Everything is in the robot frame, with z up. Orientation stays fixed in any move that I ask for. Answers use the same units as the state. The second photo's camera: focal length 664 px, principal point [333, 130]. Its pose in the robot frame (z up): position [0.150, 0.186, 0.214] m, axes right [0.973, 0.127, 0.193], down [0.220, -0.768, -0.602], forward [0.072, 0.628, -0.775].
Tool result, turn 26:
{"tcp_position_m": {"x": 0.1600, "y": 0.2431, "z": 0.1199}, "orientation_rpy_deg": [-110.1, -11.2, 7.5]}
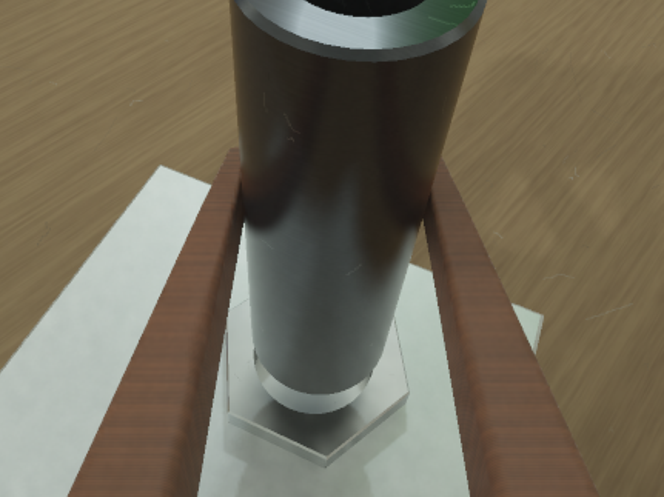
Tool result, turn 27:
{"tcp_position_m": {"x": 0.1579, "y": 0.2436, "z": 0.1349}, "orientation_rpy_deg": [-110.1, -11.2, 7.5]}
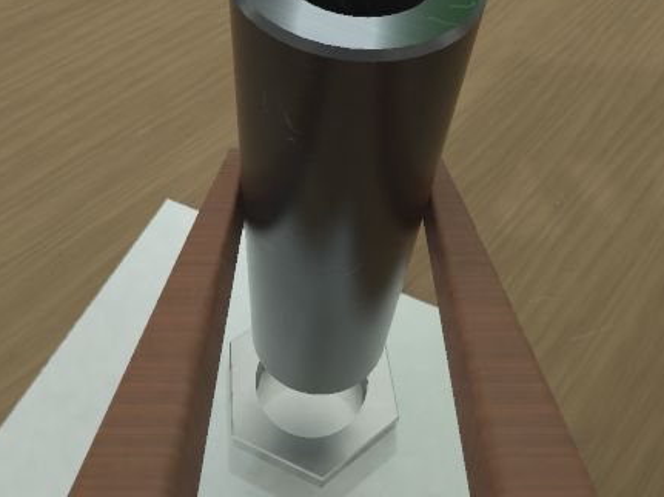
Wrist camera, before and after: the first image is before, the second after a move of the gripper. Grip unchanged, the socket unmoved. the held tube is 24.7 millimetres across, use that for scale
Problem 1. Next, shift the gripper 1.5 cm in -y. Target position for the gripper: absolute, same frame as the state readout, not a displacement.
{"x": 0.1579, "y": 0.2286, "z": 0.1349}
